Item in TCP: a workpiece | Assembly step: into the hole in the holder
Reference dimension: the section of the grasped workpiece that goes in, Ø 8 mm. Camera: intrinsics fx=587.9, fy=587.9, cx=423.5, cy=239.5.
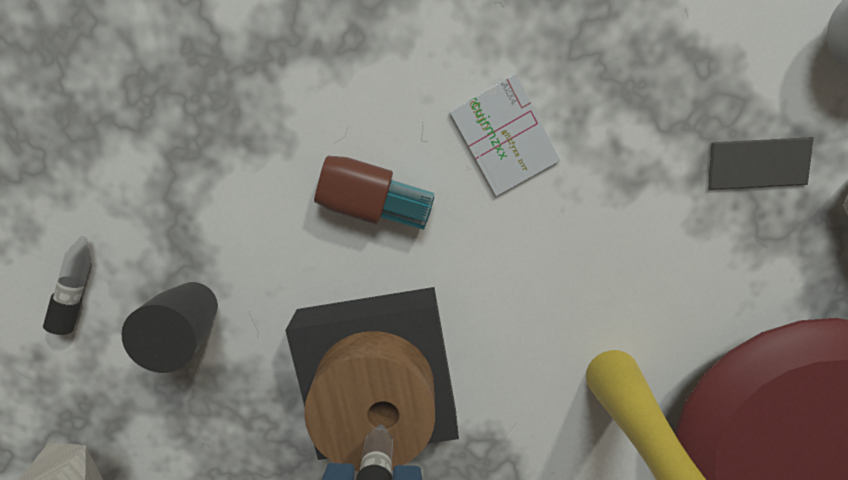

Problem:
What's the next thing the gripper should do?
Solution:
It's lined up and straight, so push it straight in.
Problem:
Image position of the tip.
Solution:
(380, 427)
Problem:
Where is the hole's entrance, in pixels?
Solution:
(383, 415)
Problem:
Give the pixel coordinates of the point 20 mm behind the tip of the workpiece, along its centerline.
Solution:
(375, 471)
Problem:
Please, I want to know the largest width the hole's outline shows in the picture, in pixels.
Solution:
32 px
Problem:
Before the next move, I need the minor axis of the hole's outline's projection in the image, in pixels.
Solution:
28 px
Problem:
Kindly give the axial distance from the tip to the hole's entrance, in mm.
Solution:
7.0 mm
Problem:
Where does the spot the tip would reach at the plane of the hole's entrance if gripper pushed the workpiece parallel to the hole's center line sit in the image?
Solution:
(382, 414)
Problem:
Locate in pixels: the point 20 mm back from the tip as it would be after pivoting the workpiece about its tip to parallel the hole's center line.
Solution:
(375, 471)
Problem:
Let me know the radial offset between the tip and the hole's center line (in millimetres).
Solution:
0.6 mm
